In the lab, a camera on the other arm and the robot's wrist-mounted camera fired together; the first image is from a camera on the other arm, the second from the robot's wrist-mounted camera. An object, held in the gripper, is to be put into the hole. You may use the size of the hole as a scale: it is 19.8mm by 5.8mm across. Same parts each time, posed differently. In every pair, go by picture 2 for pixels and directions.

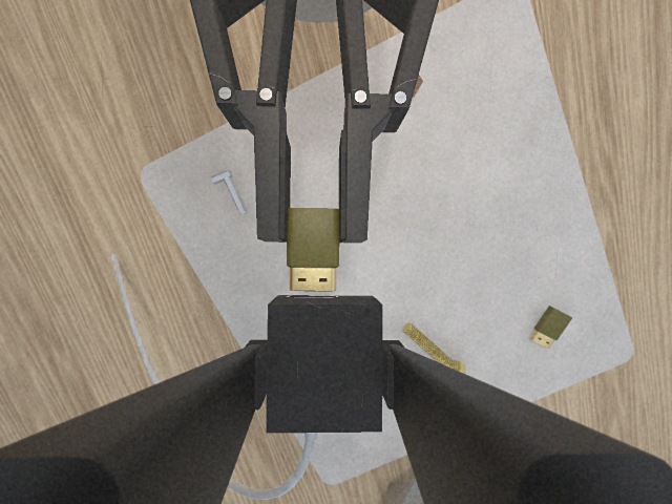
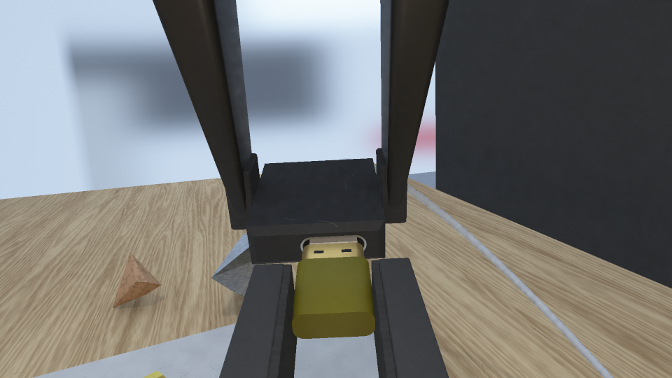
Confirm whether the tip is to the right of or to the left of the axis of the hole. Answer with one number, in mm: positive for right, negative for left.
-0.2
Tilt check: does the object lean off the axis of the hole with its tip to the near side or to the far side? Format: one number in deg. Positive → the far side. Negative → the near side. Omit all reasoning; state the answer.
0
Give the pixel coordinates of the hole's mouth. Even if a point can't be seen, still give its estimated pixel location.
[333, 245]

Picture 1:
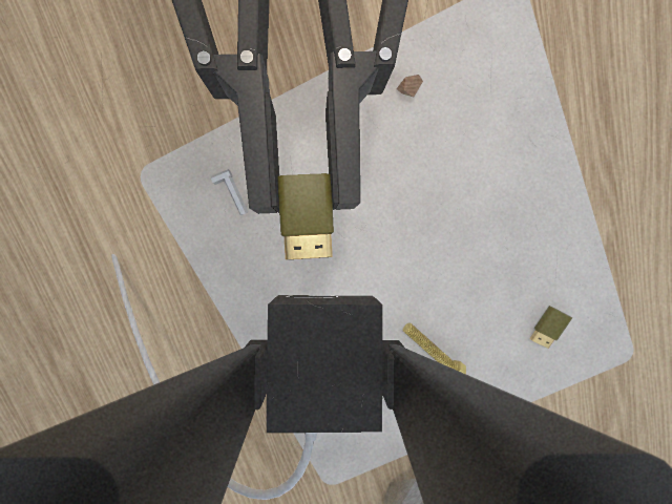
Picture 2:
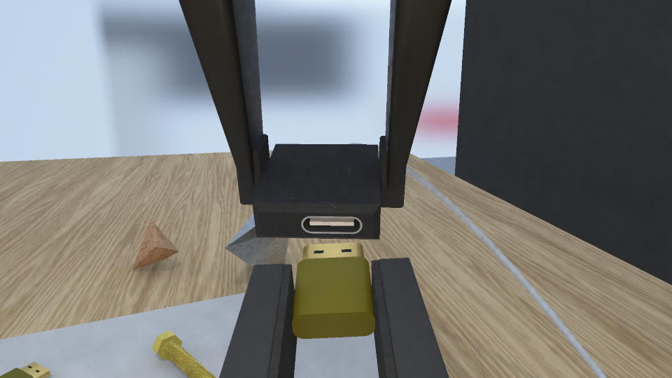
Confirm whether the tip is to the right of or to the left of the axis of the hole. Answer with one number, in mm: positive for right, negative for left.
1.3
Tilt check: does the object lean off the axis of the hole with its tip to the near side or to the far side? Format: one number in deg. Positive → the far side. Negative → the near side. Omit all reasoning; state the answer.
3
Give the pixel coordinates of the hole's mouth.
[331, 225]
